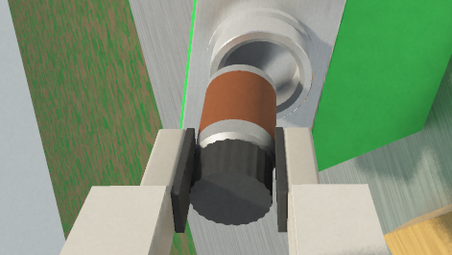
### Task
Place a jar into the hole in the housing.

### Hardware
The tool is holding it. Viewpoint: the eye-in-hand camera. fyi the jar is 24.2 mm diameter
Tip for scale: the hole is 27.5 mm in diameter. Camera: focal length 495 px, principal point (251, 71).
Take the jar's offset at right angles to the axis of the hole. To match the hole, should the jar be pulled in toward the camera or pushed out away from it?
Pulled in

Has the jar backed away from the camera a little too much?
Yes

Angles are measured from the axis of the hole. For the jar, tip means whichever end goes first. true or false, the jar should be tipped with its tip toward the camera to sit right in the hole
false

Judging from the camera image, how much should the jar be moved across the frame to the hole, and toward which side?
6.5 mm toward the right

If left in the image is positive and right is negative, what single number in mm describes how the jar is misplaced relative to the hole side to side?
+6.5 mm

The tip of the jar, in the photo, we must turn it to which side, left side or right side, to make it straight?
left

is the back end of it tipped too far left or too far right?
left
